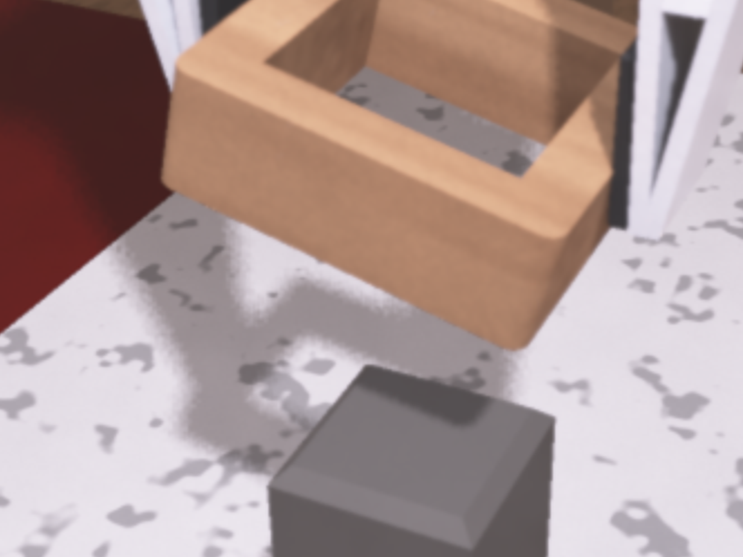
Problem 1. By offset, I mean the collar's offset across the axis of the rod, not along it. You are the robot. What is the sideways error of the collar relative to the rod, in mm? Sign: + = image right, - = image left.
+0.8 mm
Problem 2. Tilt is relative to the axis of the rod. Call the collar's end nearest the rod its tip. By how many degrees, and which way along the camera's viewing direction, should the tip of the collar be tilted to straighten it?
6.6° toward the camera
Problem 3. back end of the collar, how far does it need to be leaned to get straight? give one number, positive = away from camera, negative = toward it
+6.6°
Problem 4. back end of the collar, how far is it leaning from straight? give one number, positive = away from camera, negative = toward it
-6.6°
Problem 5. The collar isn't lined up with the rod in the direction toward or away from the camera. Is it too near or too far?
Too far
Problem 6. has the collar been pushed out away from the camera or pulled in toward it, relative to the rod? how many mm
pushed out away from the camera, 4.8 mm
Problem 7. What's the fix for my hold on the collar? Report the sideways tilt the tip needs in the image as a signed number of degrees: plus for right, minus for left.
12.0°
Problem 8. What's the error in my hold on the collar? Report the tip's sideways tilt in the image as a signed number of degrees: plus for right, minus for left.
-12.0°
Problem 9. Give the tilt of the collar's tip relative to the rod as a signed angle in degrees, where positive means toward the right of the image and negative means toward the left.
-12.0°
